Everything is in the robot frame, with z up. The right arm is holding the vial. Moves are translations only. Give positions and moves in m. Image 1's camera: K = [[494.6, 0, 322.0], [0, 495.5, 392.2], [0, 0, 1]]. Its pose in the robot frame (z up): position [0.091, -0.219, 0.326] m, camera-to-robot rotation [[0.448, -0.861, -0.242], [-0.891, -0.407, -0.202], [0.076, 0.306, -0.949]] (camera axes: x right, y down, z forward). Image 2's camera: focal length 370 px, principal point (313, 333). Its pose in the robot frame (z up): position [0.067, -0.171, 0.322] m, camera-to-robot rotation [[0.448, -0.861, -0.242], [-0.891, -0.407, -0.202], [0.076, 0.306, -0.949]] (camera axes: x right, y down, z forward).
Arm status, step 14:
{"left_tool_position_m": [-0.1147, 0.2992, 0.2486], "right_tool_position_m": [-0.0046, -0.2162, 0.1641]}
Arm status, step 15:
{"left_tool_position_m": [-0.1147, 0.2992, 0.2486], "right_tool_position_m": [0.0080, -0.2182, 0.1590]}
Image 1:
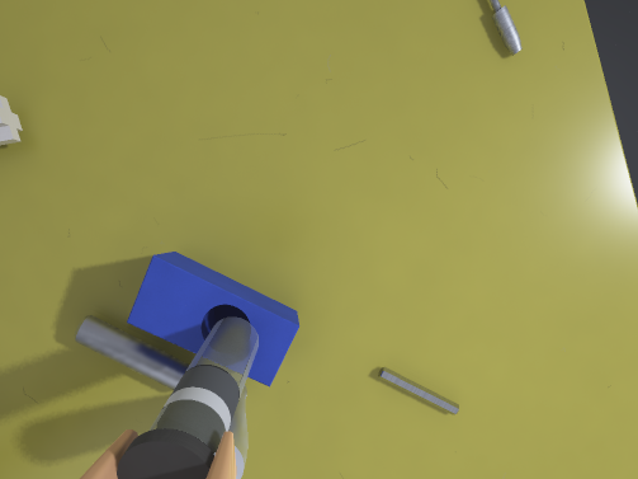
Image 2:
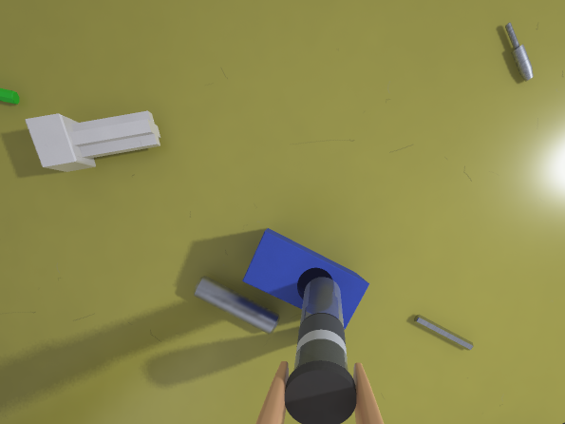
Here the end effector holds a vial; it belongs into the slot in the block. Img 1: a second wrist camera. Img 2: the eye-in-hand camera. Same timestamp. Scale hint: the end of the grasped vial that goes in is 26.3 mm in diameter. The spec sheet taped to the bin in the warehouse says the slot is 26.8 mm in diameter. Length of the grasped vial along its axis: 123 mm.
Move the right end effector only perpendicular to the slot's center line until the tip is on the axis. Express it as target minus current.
[0.0023, 0.0065, 0.0000]

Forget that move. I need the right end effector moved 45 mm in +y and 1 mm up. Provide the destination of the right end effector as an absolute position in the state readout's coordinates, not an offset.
[0.0080, -0.1732, 0.1600]
